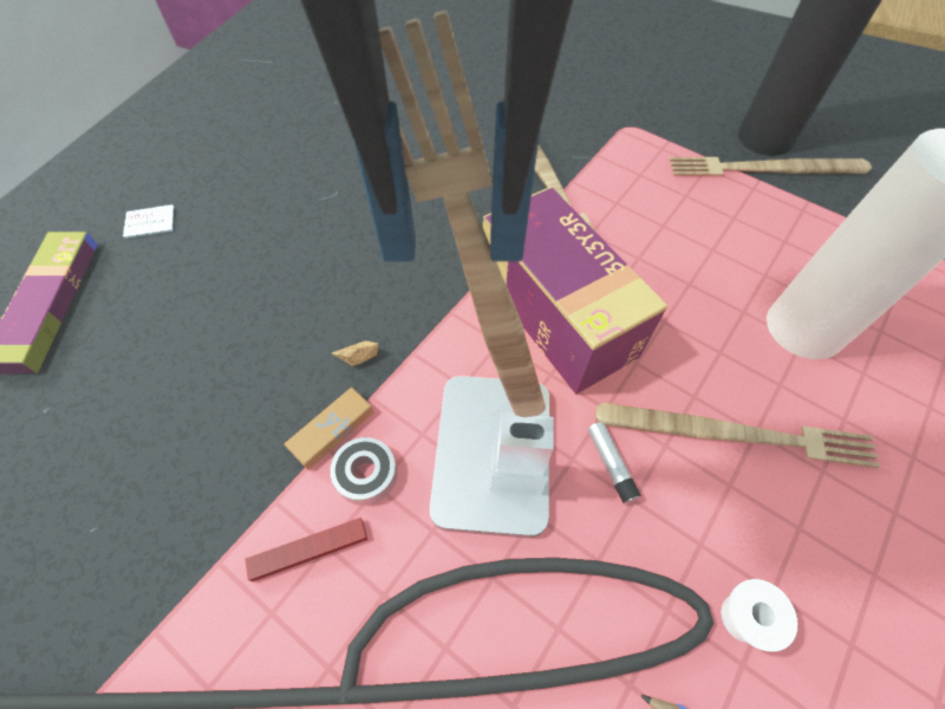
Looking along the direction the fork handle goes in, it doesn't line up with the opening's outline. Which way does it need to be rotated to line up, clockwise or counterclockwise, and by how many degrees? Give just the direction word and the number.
clockwise 6
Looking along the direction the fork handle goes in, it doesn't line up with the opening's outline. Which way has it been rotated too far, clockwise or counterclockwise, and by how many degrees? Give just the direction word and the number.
counterclockwise 6
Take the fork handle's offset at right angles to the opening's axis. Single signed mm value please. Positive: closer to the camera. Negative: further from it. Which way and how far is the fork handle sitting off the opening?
-2.6
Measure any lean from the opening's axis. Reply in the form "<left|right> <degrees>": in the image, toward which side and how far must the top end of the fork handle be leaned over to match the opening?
right 15
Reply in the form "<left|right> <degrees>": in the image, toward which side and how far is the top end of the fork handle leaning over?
left 15
